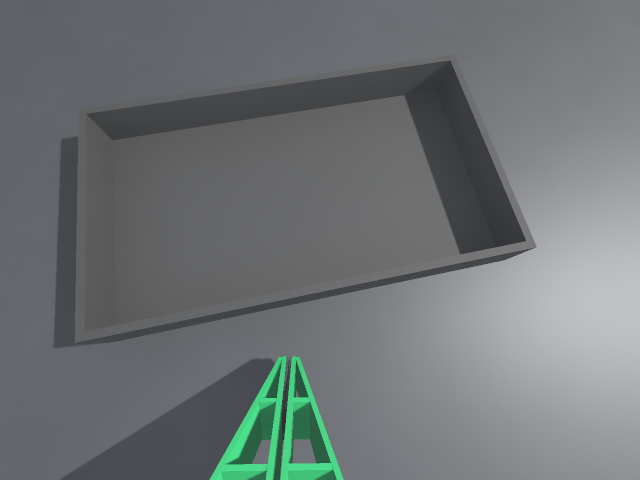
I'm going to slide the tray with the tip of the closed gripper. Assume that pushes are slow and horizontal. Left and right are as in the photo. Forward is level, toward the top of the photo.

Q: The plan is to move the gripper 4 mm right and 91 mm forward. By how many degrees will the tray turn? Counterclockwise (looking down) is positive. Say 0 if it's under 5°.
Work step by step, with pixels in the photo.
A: The push goes from (289, 371) to (301, 198).
In the photo, it goes mostly up.
The center of mass is at (297, 191).
The push's line passes through the center of mass.
Pushing up, through the center of mass, slides it with almost no turn.
Answer: 0

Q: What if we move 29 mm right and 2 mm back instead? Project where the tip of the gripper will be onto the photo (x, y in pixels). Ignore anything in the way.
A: (350, 376)

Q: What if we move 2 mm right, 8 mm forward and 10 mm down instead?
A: (294, 352)

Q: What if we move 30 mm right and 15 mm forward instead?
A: (350, 338)
